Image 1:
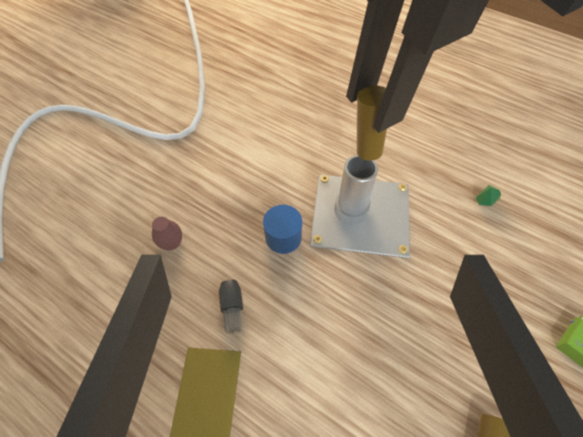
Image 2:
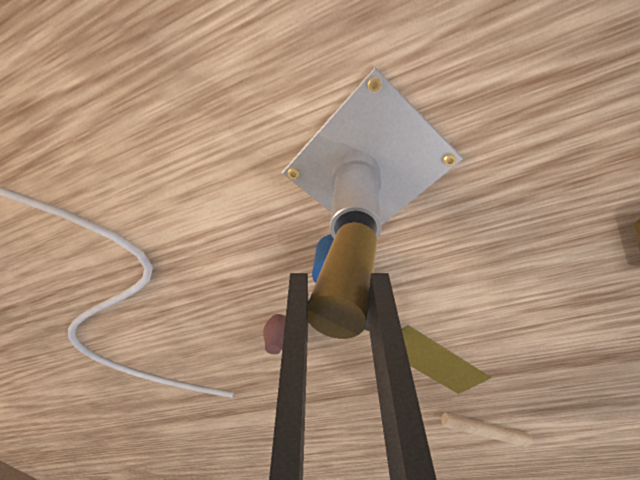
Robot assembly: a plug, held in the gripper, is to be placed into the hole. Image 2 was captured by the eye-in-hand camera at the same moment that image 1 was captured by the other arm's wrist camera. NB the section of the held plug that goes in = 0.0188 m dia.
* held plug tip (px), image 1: (369, 151)
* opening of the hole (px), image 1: (361, 167)
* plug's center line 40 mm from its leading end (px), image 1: (374, 99)
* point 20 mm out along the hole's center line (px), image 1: (365, 148)
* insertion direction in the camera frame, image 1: [0.01, 0.51, 0.86]
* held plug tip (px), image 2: (356, 240)
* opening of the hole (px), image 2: (355, 228)
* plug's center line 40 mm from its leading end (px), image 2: (336, 311)
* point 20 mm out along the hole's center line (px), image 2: (354, 256)
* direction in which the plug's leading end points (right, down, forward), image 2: [0.24, -0.58, 0.78]
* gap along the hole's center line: 14.2 mm
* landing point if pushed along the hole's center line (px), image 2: (356, 221)
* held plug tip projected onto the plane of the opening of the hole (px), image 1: (366, 165)
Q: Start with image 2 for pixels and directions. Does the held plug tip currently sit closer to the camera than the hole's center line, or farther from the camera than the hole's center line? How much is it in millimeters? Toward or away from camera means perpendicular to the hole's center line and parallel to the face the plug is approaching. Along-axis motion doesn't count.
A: closer, 4.1 mm
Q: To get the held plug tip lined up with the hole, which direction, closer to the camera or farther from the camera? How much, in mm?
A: farther, 4.1 mm
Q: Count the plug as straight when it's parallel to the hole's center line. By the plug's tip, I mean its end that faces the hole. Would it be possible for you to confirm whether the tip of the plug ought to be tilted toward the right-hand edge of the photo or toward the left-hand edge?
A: It ought to be tilted toward the left-hand edge.
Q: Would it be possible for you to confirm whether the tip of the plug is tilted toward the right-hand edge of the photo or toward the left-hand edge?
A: It is tilted toward the right-hand edge.
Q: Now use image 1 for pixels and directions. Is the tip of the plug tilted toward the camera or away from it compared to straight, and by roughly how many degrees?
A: Toward the camera, 6°
